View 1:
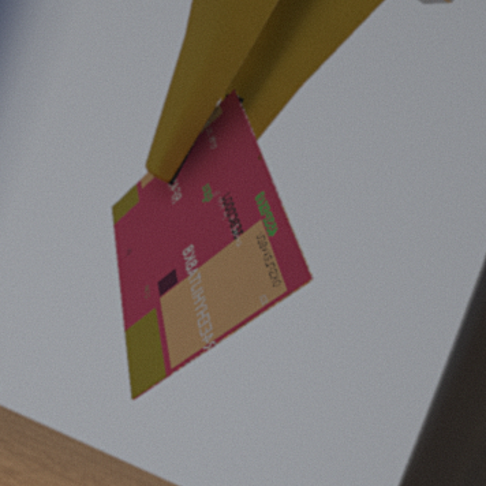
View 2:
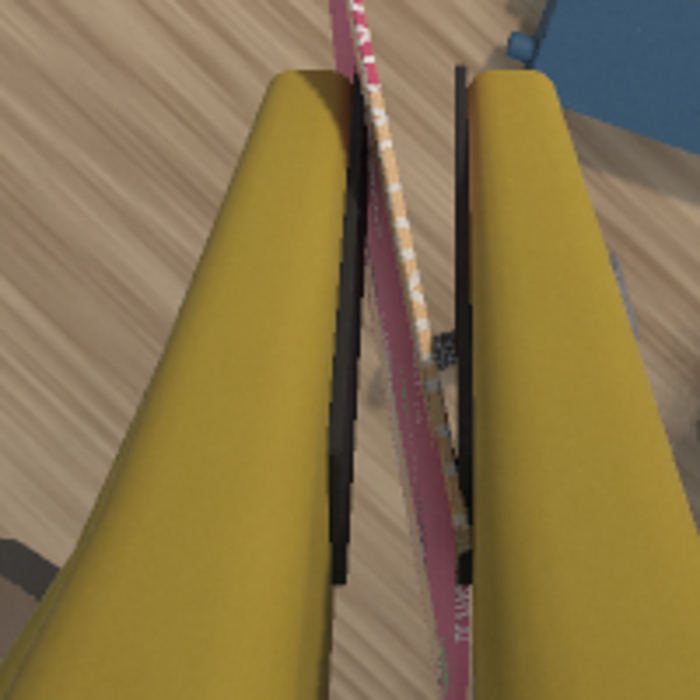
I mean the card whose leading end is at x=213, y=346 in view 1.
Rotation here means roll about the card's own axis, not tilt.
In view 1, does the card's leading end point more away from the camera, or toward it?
toward
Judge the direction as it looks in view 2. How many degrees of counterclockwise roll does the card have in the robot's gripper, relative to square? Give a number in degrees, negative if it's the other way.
13.0
